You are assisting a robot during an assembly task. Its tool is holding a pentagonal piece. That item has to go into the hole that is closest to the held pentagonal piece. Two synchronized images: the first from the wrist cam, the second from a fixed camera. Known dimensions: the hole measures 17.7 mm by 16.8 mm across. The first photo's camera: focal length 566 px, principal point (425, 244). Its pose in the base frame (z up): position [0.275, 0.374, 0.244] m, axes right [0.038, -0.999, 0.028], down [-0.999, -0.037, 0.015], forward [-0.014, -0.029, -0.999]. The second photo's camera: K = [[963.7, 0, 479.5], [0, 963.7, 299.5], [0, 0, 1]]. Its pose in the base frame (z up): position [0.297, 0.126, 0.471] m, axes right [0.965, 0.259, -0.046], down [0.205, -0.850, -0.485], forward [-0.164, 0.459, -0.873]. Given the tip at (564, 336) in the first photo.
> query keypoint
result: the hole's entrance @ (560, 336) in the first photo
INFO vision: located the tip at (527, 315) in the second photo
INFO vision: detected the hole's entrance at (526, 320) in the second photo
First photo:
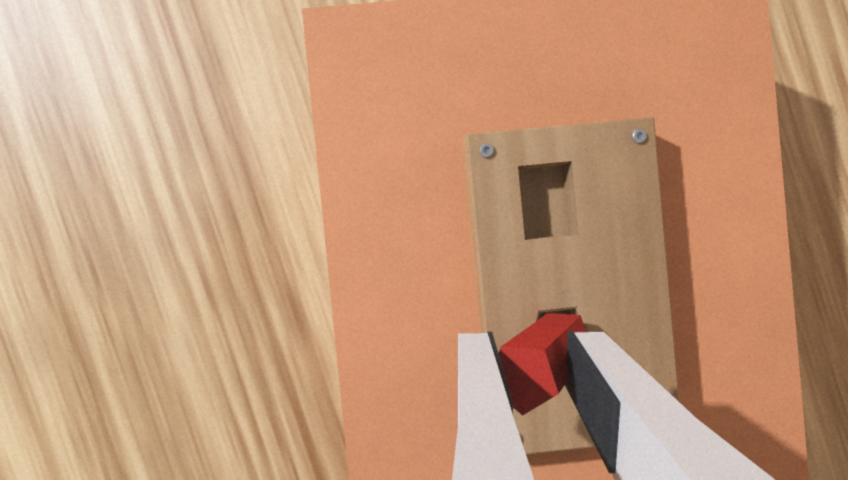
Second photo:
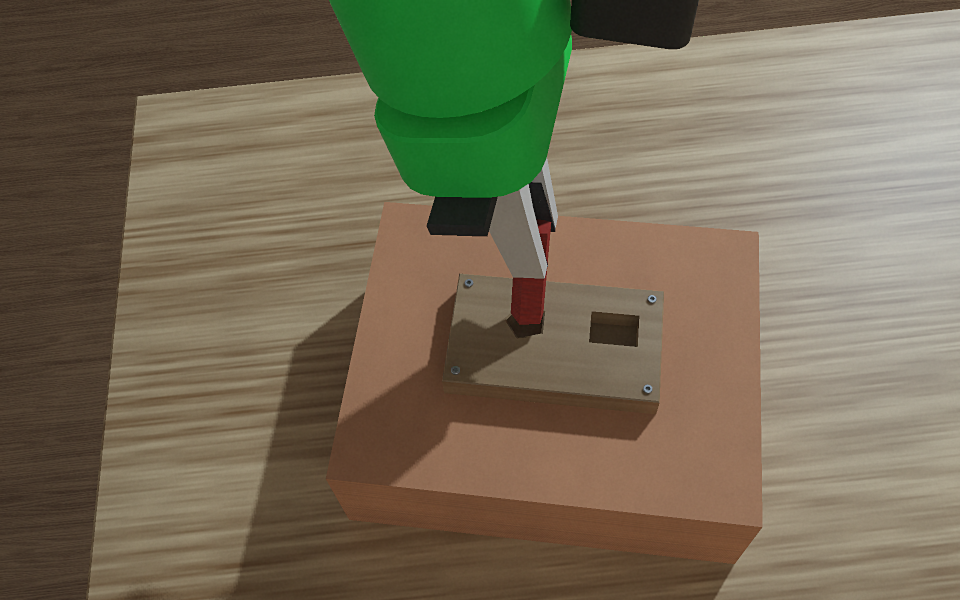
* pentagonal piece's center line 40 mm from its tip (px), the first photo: (531, 369)
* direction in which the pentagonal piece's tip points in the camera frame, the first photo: [0.41, -0.04, 0.91]

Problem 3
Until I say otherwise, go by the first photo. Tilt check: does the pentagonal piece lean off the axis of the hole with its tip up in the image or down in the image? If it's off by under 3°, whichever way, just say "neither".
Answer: neither
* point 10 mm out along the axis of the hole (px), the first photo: (570, 342)

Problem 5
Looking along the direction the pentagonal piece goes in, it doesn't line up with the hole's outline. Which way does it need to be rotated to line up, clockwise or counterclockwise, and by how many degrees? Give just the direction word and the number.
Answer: counterclockwise 5

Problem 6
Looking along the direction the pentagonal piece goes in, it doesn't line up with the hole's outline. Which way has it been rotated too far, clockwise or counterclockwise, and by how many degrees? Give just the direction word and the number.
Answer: clockwise 5

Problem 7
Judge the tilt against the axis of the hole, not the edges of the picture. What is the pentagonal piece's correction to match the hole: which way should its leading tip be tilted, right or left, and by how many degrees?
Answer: Left, 26 degrees

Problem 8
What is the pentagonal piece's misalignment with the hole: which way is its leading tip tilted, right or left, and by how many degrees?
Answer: Right, 26 degrees

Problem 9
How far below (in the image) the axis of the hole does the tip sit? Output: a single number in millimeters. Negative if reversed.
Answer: -0.7
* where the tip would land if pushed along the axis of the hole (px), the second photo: (527, 320)
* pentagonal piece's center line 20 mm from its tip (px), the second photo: (530, 279)
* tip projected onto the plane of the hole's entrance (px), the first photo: (559, 333)
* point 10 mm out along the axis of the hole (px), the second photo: (526, 310)
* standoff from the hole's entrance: 4.7 mm
